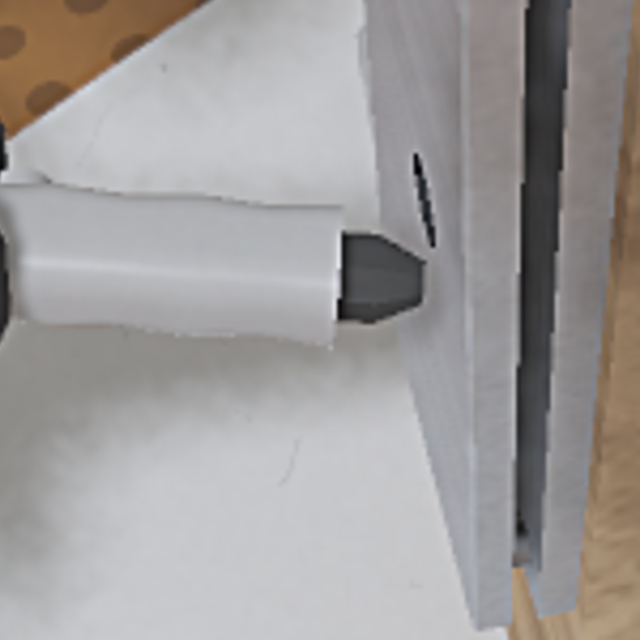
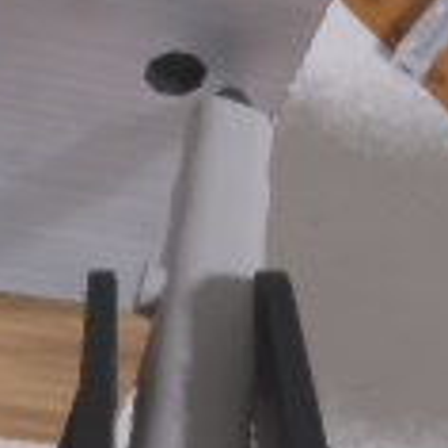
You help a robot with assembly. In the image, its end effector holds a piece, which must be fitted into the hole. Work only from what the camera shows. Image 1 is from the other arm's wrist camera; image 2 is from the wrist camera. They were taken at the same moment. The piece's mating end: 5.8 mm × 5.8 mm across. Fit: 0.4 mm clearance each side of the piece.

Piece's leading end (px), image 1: [423, 282]
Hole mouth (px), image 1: [424, 200]
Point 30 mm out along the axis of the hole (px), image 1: [7, 282]
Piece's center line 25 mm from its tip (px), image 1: [60, 255]
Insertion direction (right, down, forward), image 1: [0.97, -0.19, 0.16]
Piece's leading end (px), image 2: [232, 98]
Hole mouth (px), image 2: [175, 74]
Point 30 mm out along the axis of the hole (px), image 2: [192, 349]
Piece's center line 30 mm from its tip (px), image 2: [203, 329]
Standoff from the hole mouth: 2 mm
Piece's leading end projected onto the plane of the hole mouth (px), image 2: [230, 87]
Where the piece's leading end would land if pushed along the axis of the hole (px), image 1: [444, 278]
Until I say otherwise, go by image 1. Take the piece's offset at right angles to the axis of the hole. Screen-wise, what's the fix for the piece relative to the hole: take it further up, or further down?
Take it further up on the screen.
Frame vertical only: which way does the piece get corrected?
Toward the top
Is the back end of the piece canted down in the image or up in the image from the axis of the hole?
Up
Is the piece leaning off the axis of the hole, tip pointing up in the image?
No
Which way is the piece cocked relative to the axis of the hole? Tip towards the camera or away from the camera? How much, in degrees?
Towards, 1.2°
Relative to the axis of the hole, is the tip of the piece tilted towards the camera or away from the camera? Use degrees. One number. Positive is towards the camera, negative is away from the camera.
1.2
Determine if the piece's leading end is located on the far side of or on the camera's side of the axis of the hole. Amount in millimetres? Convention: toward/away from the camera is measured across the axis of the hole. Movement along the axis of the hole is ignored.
Camera's side, 4 mm
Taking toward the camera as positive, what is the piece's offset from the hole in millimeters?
4 mm
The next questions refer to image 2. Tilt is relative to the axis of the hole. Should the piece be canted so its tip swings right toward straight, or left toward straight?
Left
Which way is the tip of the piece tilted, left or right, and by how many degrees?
Right, 9.3 degrees
